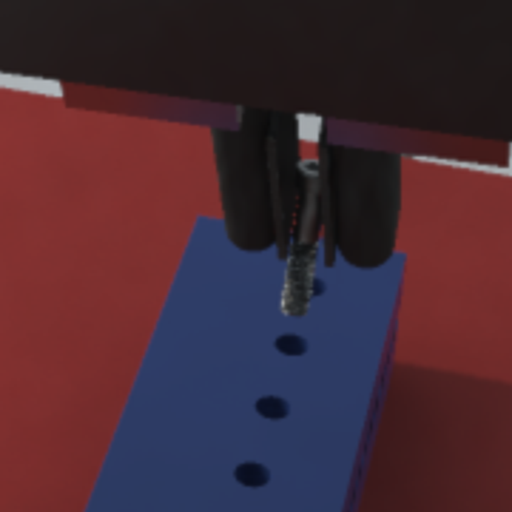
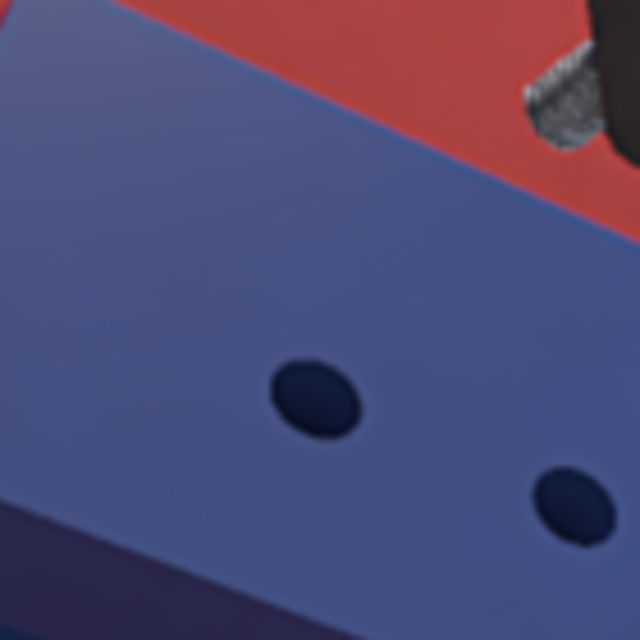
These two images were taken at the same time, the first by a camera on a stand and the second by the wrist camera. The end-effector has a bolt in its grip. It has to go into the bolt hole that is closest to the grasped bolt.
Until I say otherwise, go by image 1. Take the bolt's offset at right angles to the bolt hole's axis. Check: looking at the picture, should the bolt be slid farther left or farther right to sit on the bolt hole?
Farther left
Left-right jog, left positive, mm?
3 mm
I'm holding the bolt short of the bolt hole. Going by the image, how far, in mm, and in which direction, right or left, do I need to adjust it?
3 mm, left
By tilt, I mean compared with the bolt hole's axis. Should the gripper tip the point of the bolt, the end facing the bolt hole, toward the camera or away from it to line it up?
Away from it
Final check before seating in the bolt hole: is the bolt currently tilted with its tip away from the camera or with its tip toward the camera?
It is tilted with its tip 11° toward the camera.
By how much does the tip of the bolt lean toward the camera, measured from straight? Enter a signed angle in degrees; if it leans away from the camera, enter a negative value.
11°
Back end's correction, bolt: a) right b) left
b
